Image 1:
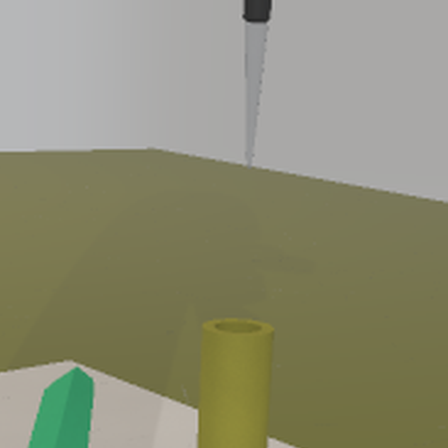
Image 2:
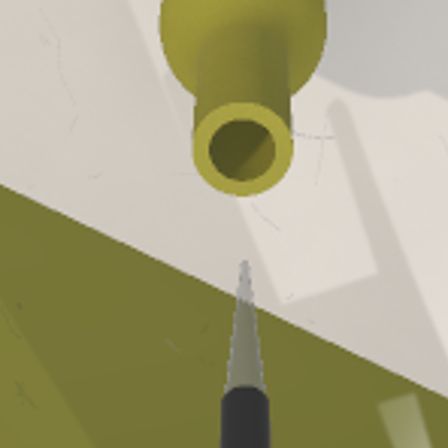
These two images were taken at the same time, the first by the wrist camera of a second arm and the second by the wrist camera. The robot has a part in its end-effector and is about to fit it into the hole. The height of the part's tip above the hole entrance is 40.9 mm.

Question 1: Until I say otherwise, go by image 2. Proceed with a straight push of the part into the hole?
Yes. It's lined up and straight, so slide it straight in.
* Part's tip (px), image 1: (249, 168)
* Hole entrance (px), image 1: (238, 327)
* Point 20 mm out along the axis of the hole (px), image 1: (241, 251)
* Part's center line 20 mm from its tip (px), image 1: (253, 87)
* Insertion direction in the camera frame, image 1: [-0.04, 0.96, 0.27]
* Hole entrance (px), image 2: (242, 150)
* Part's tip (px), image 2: (244, 263)
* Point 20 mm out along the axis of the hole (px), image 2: (242, 205)
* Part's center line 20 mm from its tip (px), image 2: (245, 336)
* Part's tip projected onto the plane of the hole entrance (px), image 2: (245, 144)
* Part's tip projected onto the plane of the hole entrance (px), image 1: (241, 326)
